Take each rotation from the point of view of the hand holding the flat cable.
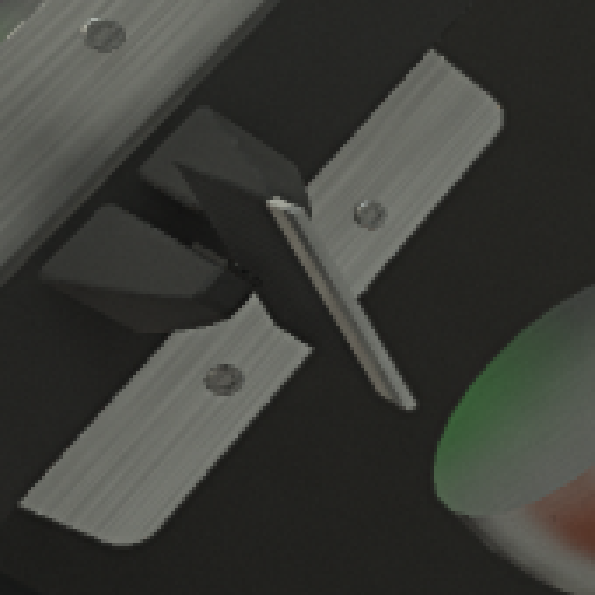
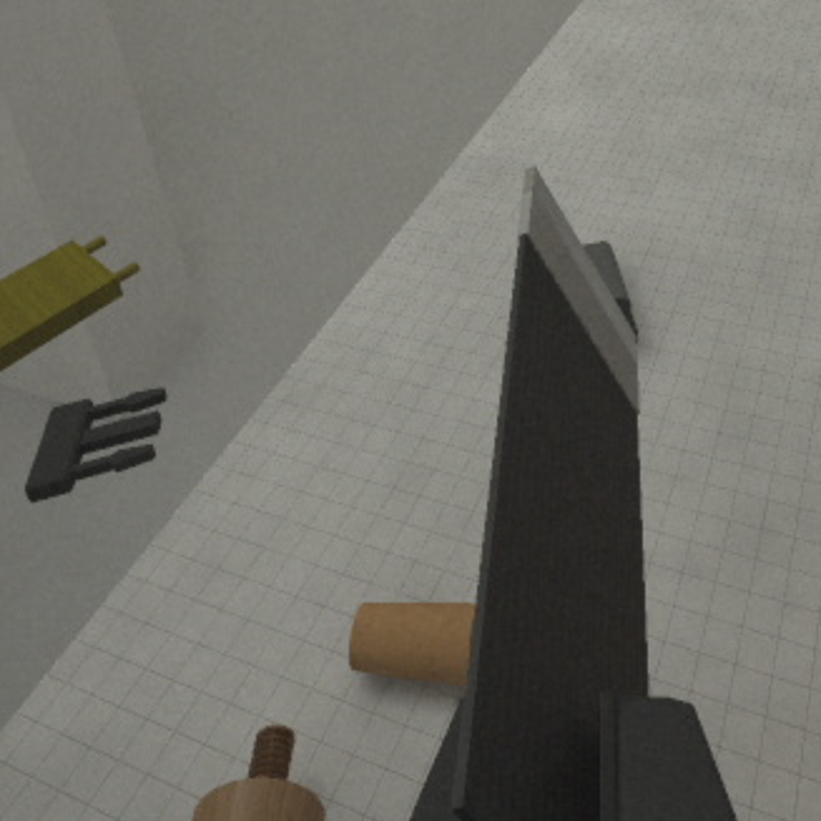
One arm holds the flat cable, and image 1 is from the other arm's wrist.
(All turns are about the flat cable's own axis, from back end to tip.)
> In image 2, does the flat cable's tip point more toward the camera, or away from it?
away
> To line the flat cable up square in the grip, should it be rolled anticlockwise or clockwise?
clockwise
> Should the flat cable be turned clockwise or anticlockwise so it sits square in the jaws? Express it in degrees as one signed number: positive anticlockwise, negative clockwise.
-26.3
